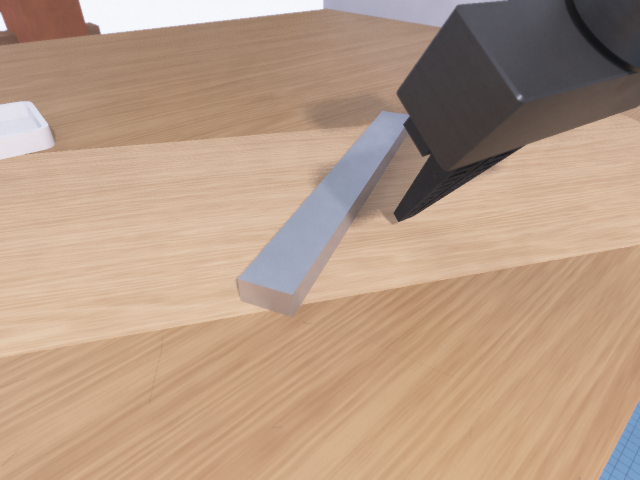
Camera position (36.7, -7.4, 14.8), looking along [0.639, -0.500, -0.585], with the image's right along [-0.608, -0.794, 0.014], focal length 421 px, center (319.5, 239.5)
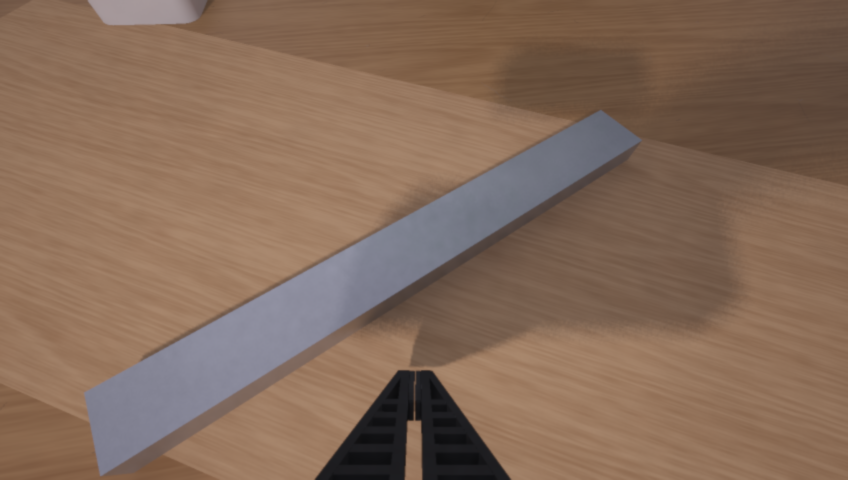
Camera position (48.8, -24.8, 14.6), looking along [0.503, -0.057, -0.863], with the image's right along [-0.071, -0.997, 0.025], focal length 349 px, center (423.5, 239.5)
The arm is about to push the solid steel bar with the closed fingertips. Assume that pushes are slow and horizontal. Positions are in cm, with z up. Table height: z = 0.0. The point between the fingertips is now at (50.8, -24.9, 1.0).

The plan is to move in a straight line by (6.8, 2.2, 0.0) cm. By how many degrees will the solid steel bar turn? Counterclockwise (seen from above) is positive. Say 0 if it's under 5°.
-18

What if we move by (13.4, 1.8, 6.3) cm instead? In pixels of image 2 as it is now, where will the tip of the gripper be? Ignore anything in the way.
(351, 1)

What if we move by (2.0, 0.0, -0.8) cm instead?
(412, 330)
